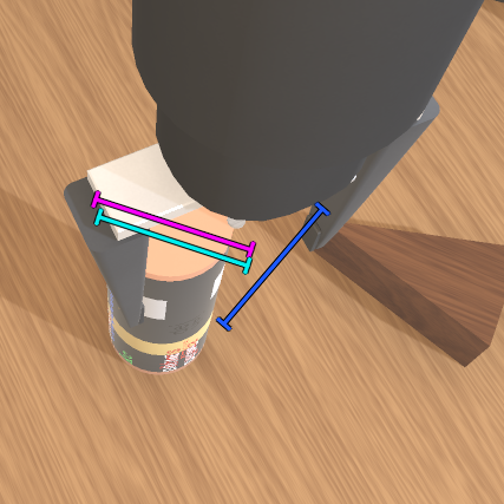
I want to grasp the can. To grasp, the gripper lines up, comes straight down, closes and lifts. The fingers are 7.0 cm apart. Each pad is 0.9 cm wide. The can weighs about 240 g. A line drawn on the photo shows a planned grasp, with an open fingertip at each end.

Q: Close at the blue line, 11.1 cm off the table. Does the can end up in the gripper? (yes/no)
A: no
